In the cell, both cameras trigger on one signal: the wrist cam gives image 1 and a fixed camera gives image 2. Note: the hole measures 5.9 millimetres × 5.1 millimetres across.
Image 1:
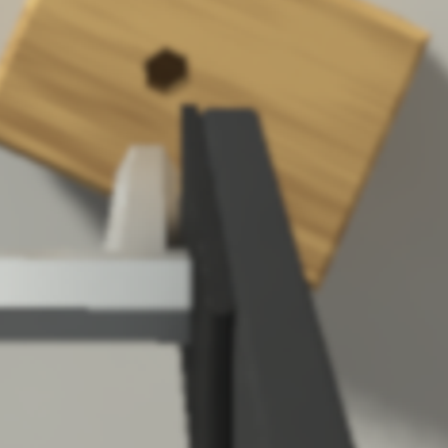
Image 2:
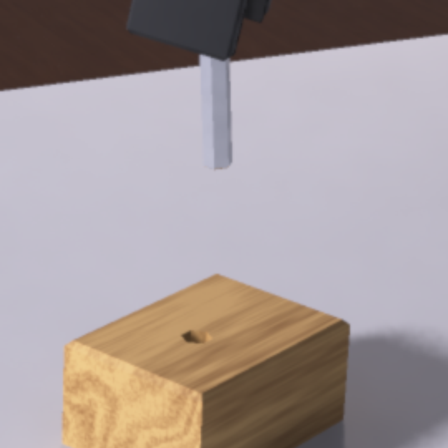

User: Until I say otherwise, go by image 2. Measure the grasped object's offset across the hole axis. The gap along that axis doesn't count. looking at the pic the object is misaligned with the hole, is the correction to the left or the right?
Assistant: to the left
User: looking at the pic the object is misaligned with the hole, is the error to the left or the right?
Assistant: to the right
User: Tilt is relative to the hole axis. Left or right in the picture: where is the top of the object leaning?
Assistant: Left
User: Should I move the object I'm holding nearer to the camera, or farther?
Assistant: I should move it farther.
